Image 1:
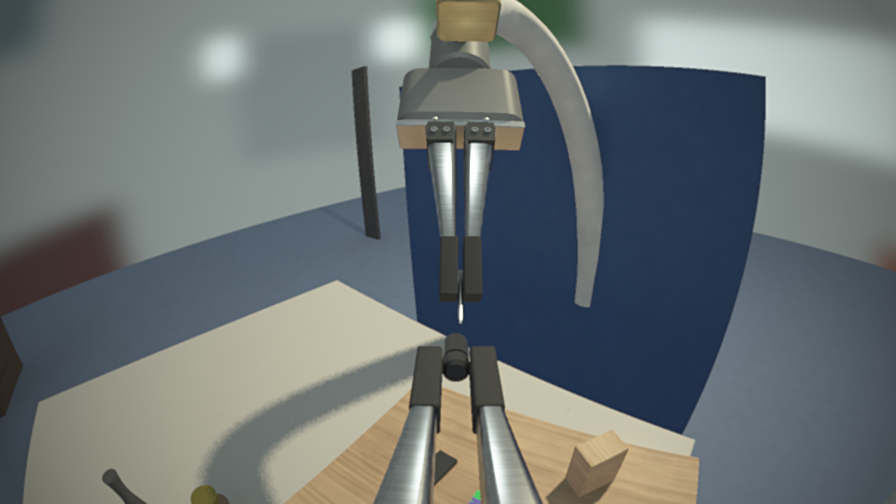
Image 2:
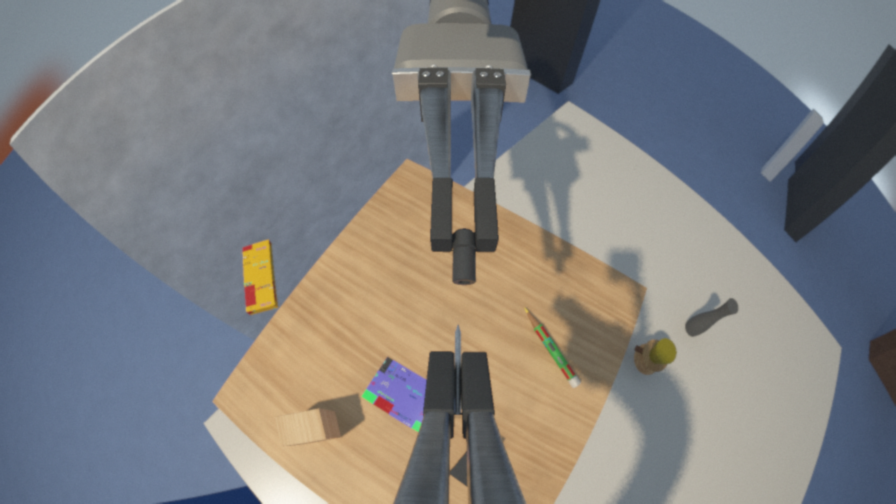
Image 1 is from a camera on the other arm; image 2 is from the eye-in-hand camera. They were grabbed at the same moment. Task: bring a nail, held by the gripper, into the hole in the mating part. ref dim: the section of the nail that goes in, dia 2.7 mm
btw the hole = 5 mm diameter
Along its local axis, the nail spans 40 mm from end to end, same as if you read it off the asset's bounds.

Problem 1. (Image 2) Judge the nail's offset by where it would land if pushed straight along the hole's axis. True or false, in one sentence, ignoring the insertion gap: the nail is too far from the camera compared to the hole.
False, it is not too far from the camera.
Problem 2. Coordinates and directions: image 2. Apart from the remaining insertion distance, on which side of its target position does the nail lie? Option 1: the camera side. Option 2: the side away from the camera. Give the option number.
1
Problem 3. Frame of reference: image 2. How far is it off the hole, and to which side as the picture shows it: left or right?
2.6 mm to the left
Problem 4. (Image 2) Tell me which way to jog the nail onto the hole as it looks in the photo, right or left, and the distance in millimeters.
Right, 2.6 millimeters
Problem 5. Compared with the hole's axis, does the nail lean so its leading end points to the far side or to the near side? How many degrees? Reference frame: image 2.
far side, 21°
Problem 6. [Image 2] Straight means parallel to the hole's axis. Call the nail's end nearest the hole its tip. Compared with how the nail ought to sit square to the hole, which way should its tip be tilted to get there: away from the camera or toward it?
Toward it
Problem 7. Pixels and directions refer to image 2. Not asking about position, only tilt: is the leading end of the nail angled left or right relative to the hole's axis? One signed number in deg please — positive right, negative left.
0
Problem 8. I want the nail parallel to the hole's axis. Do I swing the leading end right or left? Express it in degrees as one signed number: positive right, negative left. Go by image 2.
0
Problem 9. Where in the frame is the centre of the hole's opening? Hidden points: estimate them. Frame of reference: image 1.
[455, 343]
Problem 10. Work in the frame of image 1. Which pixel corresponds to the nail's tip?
[460, 323]
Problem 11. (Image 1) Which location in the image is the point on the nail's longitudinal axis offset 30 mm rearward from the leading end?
[460, 284]
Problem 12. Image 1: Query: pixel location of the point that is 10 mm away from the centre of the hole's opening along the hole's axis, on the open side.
[455, 333]
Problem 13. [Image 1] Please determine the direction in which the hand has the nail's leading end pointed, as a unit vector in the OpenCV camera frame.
[-0.02, 0.56, -0.83]
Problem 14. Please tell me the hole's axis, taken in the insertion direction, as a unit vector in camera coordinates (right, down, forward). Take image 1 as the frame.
[-0.01, 0.23, -0.97]
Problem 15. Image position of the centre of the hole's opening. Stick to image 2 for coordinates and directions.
[464, 282]
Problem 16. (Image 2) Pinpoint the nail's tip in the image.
[458, 324]
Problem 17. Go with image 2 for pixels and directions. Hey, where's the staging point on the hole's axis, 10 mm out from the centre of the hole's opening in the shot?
[464, 305]
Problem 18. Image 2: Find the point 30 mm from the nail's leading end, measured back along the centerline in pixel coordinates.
[457, 392]
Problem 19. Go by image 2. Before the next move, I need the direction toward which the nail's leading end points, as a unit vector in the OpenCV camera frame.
[0.02, -0.76, 0.65]
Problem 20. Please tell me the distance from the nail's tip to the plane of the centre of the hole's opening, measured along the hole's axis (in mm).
18.5 mm
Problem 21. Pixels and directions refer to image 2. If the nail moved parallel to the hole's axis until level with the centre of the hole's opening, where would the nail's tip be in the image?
[458, 281]
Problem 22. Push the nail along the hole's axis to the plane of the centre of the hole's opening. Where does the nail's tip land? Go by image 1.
[461, 341]
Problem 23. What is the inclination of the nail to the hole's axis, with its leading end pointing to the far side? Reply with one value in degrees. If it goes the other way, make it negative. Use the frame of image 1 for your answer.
21
